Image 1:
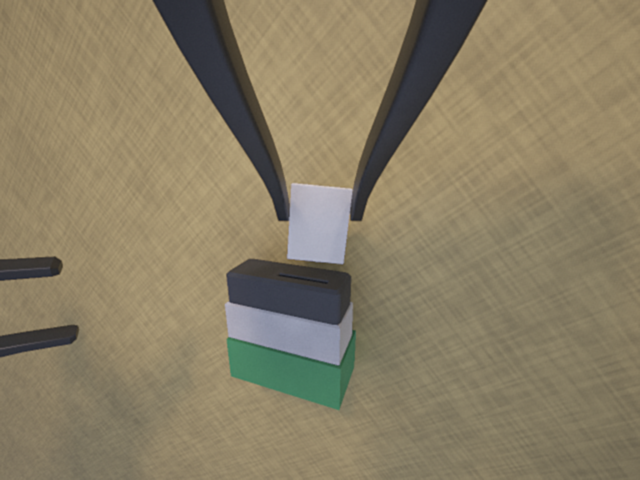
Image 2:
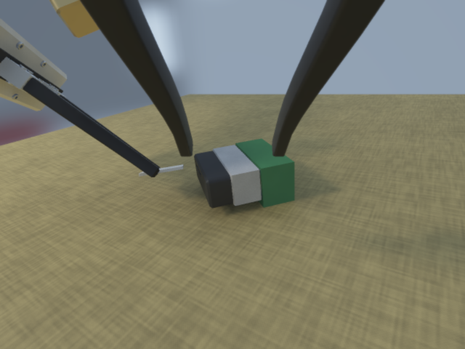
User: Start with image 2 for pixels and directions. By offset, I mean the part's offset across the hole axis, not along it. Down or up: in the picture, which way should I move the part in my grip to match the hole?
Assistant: down

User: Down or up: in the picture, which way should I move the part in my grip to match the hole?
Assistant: down

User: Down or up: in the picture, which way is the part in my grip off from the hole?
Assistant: up

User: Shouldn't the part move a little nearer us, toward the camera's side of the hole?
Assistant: Yes

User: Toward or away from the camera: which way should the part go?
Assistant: Toward the camera

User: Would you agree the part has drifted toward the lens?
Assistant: No

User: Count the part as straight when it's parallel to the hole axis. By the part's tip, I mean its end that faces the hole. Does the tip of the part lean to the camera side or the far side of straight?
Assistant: It leans to the camera side, by 5°.

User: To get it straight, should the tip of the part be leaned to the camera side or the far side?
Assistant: Lean it 5° to the far side.
